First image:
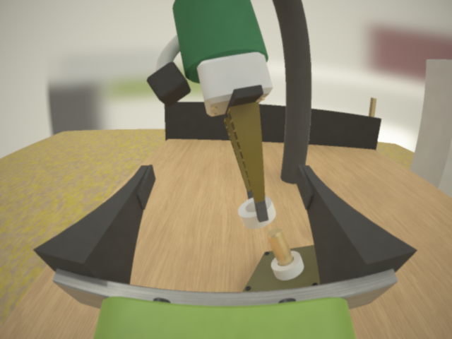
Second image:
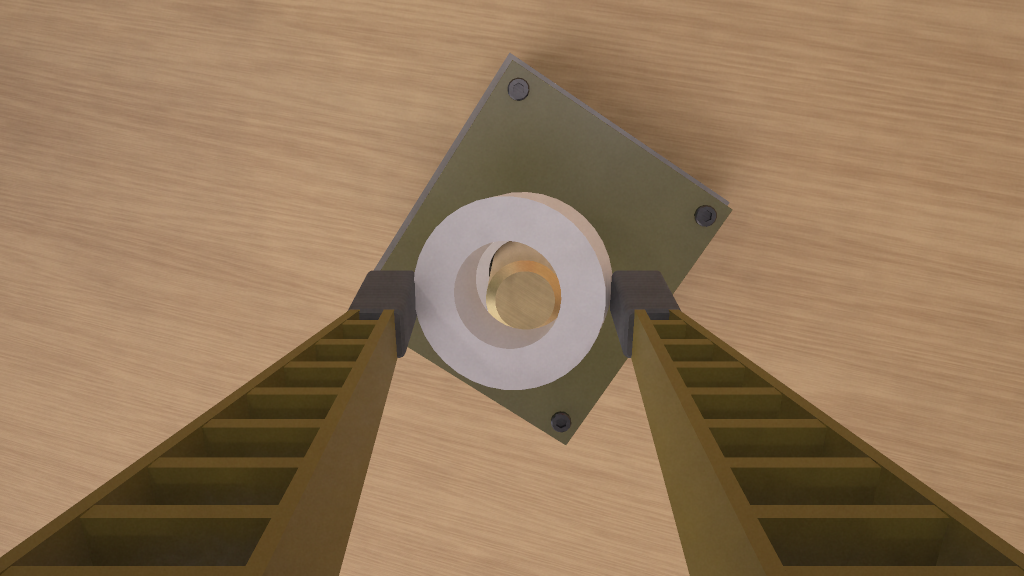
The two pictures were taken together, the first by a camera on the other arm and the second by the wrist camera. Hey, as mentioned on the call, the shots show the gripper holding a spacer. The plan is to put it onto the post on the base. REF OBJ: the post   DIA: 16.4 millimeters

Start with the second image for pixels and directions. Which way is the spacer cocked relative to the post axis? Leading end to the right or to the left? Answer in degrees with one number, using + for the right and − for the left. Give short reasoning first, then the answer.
Leading end at (523, 281)
10 mm back along its center line: (511, 291)
If it were straight, that would be at (524, 291)
The difference has a component of 12.9 px to the left
At about 6.07 px/mm, that's 12.9 / 6.07 = 2.1 mm
Its rear end leans asin(2.1 / 10) = 12° that way, so its leading end points to the right
So: +12
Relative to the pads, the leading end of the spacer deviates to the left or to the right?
right
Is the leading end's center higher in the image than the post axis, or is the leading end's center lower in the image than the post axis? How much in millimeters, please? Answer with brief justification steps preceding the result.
Leading end at (523, 281), post at (525, 300)
Gap along the axis ≈ 19.9 mm
Pushed straight on, it lands at (522, 264)
Its miss has a component of 36.3 px toward the top of the picture
Scale that way ≈ 4.77 px/mm
Offset = 36.3 / 4.77 = 7.6 mm
So: higher, 7.6 mm
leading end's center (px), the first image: (259, 217)
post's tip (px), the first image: (274, 231)
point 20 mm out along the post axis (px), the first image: (266, 213)
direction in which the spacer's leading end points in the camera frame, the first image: [0.38, 0.87, 0.32]
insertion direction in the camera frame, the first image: [0.40, 0.91, 0.11]
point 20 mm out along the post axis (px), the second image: (526, 323)
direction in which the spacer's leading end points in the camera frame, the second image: [0.21, -0.18, 0.96]
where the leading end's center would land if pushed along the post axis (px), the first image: (266, 235)
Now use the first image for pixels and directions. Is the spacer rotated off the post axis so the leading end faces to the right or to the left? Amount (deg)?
left, 1°
